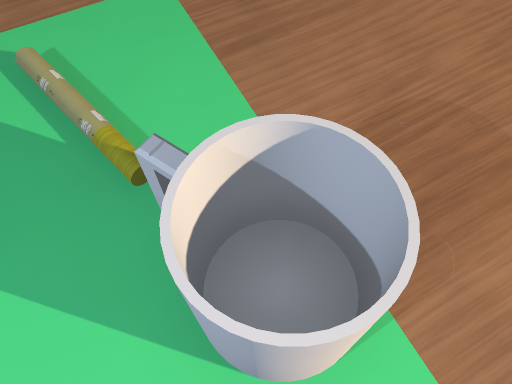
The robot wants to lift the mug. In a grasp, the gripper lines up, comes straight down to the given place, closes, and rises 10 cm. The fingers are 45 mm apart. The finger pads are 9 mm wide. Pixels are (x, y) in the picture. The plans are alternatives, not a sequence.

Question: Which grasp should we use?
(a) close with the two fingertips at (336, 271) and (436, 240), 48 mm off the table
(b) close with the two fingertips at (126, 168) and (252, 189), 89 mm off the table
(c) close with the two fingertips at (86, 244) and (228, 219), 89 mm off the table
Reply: (a)
